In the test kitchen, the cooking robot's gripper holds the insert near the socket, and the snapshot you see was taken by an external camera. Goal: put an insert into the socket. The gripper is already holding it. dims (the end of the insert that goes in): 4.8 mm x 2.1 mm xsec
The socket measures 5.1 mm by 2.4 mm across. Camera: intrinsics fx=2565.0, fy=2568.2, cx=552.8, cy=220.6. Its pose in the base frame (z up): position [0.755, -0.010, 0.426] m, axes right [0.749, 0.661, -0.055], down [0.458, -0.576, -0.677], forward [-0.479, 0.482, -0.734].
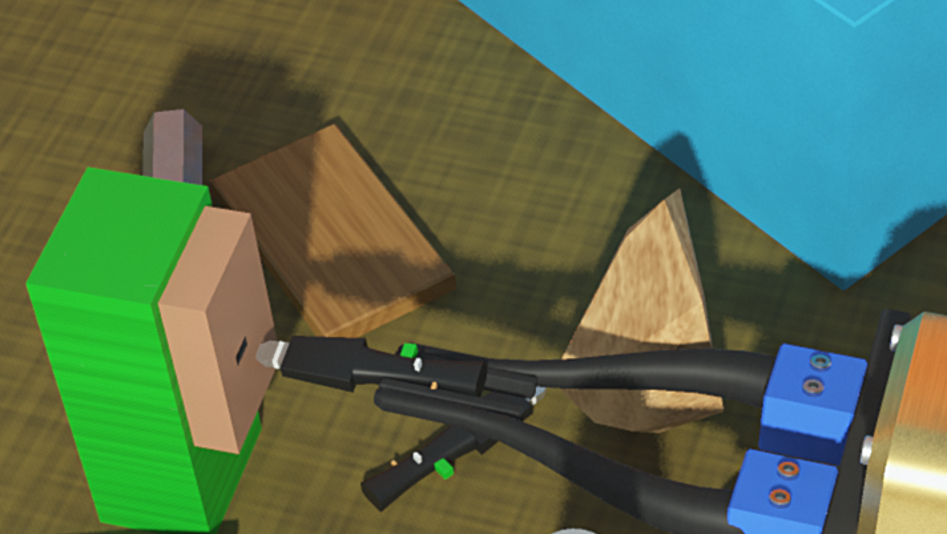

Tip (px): (258, 352)
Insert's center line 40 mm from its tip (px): (454, 377)
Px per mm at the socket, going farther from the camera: 1.7
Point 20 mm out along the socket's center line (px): (339, 368)
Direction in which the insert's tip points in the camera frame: [-0.96, -0.11, 0.24]
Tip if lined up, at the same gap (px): (250, 352)
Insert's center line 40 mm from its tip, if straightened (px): (454, 386)

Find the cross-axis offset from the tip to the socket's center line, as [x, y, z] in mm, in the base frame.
[1.3, -2.6, 3.4]

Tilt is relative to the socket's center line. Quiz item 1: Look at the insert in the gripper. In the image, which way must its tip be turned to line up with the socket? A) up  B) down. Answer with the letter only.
A

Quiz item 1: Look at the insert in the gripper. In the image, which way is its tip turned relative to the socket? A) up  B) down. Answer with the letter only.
B

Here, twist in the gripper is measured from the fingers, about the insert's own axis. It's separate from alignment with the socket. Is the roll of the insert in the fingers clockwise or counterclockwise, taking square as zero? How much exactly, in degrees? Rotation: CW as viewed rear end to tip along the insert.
Counterclockwise, 16°

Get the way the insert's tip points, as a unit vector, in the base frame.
[-0.89, -0.46, -0.05]

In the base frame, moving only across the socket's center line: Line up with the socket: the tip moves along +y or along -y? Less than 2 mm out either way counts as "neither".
-y

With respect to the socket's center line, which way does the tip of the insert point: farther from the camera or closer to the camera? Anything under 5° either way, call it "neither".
neither

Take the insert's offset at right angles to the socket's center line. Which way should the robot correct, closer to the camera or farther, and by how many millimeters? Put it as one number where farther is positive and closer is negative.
-4.5 mm

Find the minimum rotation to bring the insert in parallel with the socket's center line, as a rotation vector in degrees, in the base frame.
[-1, 3, -1]

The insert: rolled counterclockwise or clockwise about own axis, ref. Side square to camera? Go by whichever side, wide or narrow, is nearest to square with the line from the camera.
Clockwise
